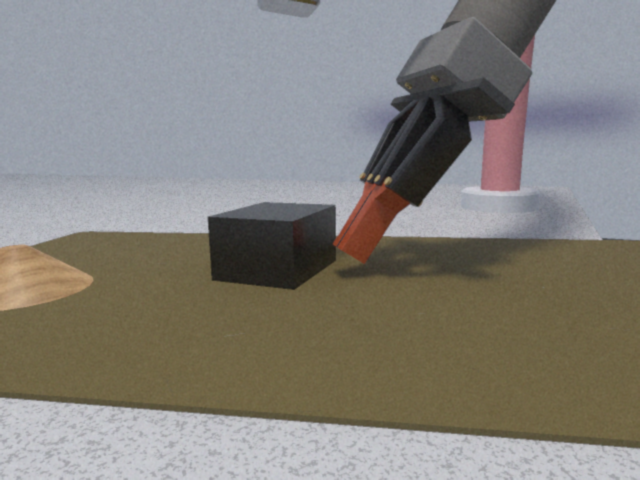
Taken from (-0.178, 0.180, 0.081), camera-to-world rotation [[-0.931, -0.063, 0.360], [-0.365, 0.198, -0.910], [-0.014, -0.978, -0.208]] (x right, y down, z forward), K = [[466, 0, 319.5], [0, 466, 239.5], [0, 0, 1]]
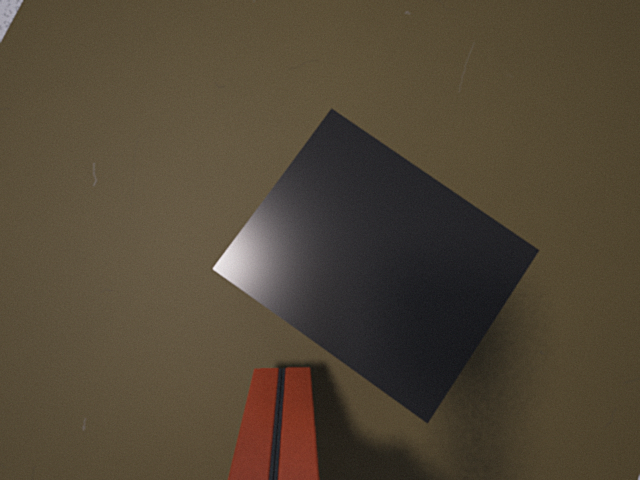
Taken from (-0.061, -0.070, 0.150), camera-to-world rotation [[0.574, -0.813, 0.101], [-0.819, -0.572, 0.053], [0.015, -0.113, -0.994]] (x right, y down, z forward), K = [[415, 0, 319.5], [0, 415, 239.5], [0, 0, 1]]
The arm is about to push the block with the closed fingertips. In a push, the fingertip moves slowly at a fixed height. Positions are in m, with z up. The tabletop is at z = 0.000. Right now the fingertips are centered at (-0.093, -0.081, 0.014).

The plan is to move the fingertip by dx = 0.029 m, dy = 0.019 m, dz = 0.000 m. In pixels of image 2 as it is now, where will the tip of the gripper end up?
(287, 279)

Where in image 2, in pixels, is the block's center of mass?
(368, 263)

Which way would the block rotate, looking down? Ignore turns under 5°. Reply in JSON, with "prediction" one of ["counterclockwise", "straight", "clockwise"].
{"prediction": "clockwise"}

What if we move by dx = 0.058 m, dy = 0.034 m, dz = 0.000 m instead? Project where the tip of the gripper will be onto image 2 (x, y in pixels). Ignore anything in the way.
(301, 180)

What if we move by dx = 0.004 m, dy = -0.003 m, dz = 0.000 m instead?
(299, 385)
